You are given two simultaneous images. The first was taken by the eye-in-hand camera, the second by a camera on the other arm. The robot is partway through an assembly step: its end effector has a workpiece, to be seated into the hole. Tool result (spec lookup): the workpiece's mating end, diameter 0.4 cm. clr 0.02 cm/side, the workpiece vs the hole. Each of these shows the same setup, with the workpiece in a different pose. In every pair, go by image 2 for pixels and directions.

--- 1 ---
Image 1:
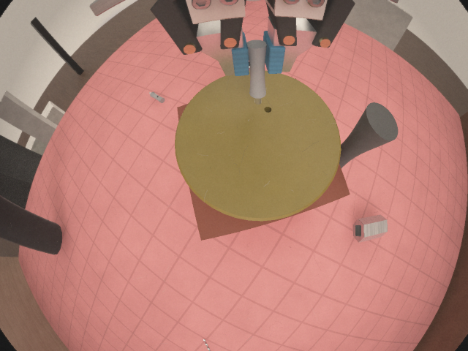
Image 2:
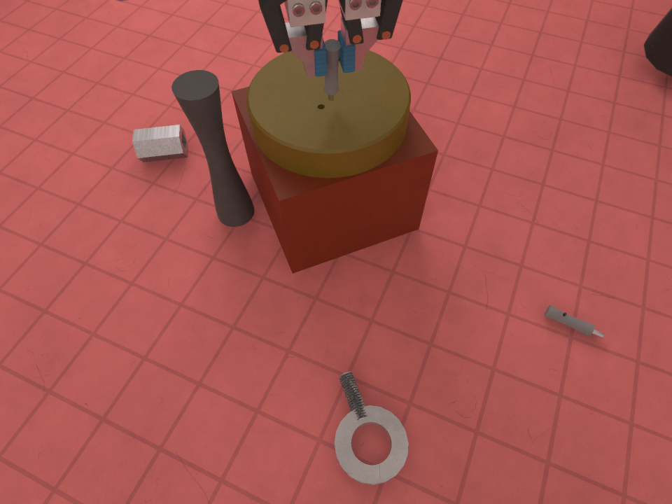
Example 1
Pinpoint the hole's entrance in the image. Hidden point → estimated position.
(321, 106)
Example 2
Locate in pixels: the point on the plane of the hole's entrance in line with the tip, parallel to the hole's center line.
(331, 106)

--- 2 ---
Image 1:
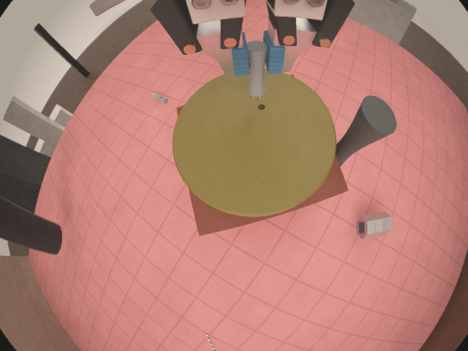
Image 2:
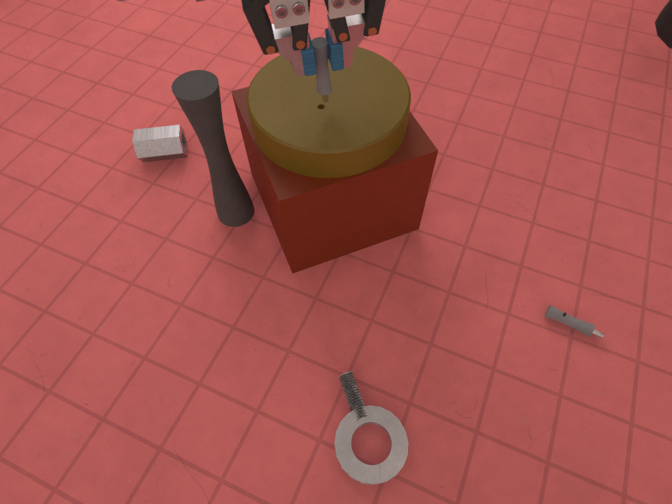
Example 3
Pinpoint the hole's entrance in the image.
(321, 106)
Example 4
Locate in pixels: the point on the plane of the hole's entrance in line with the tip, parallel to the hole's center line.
(325, 108)

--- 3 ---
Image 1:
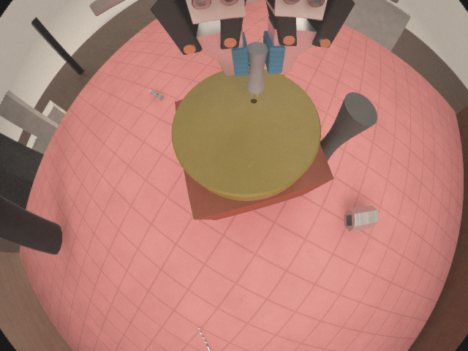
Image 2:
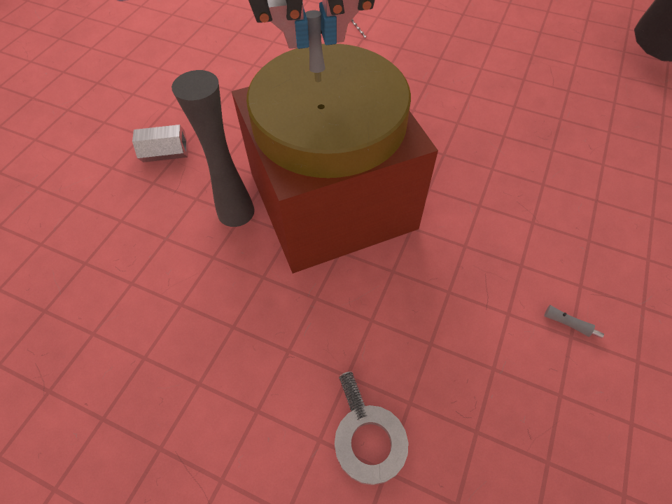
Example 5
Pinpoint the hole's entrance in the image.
(321, 106)
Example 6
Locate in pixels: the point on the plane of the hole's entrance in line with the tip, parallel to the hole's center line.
(319, 100)

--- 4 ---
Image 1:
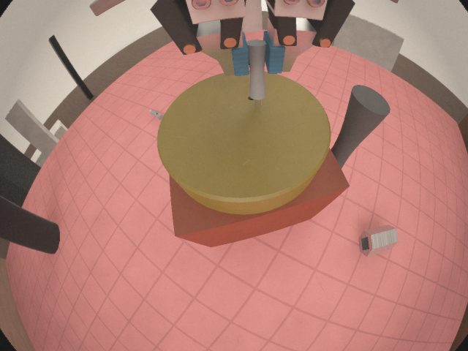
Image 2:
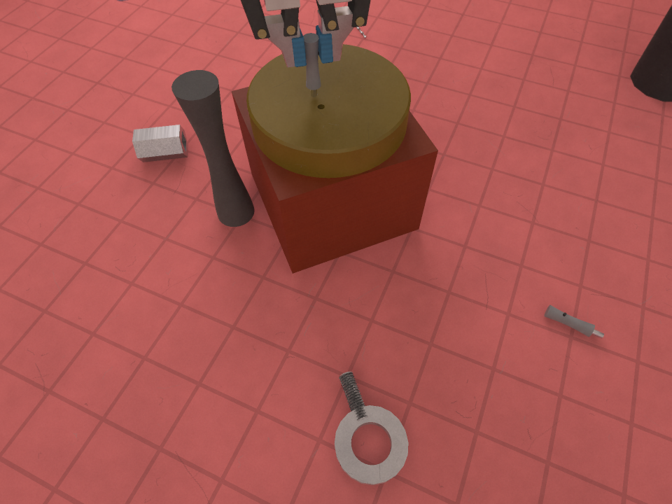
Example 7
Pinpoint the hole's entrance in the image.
(321, 106)
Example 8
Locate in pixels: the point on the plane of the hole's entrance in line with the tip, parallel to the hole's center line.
(314, 97)

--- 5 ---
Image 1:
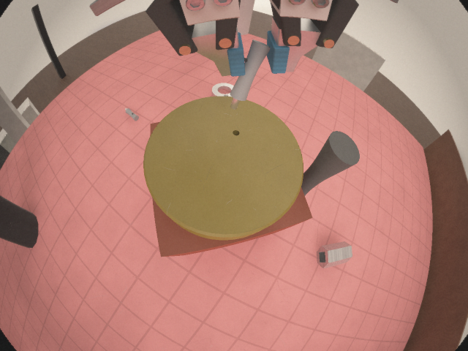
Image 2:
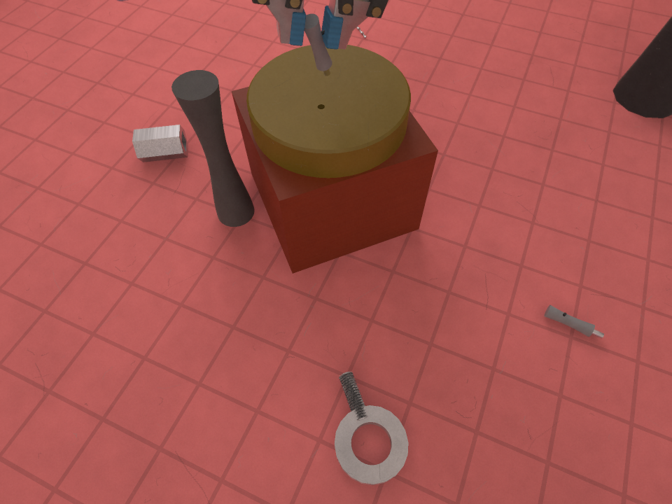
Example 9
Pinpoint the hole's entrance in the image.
(321, 106)
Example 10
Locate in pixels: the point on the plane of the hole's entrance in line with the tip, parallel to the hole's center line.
(328, 105)

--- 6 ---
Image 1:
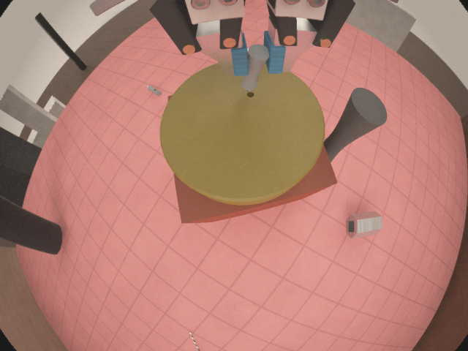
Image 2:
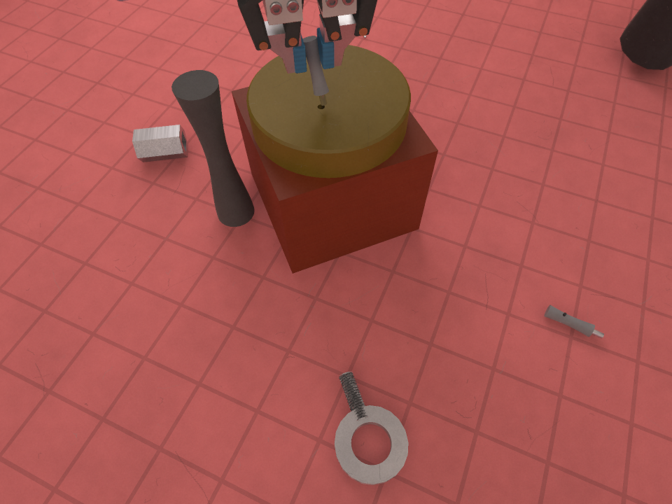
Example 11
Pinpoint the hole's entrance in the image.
(321, 106)
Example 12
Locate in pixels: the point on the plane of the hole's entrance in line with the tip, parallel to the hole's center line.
(324, 108)
